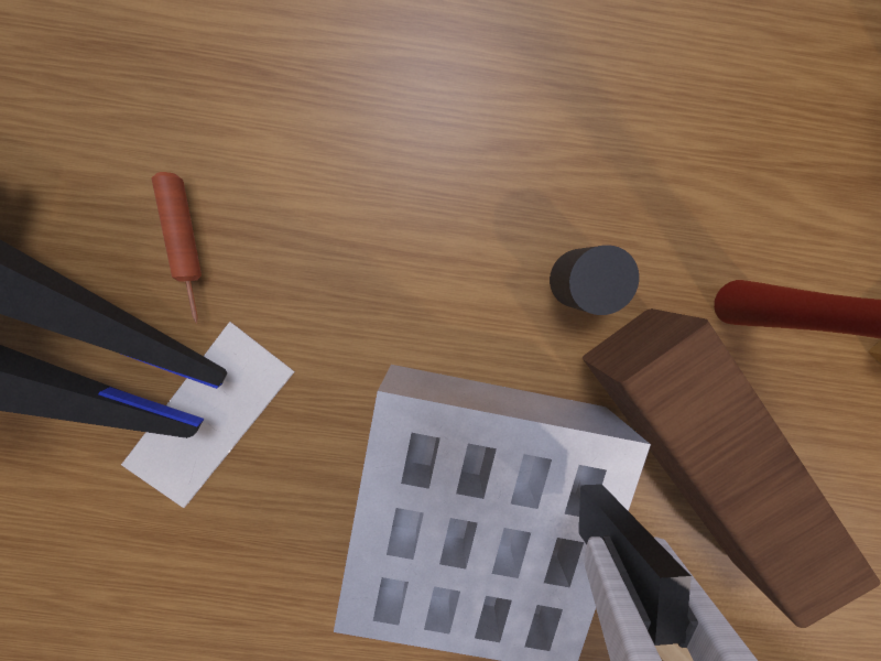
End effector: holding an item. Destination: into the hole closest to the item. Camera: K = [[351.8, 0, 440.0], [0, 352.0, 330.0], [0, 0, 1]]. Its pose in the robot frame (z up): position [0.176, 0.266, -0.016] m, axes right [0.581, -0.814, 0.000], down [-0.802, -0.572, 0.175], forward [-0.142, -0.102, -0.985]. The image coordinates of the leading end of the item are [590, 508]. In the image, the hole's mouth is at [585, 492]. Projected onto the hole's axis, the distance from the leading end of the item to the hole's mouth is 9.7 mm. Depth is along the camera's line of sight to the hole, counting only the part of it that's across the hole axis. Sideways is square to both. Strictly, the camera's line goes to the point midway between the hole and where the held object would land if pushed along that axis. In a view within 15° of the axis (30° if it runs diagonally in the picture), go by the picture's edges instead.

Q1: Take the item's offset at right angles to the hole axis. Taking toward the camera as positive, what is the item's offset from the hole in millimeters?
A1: 1 mm
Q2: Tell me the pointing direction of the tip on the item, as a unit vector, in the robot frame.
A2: [-0.09, 0.03, -1.00]
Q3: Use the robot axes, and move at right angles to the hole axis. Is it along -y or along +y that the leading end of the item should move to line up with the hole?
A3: -y
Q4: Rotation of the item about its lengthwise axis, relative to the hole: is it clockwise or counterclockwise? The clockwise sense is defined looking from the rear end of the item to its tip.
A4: Counterclockwise
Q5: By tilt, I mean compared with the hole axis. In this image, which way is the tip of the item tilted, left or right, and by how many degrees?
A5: Left, 6 degrees
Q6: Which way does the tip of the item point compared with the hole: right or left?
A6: Left
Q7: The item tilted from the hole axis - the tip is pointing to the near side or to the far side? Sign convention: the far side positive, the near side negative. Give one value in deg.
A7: 0
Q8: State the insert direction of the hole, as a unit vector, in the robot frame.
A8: [0.00, 0.00, -1.00]
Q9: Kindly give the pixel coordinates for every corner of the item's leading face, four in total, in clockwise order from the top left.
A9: [580, 485], [602, 484], [599, 531], [578, 533]
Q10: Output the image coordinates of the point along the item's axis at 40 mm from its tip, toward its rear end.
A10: [671, 609]
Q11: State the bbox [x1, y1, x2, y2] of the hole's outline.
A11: [564, 464, 606, 519]
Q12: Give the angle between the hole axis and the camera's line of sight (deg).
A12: 40°
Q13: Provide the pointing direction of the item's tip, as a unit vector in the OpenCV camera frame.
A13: [-0.08, -0.12, 0.99]
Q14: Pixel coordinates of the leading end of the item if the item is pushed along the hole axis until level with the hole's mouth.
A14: [579, 491]
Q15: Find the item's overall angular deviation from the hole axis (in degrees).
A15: 6°
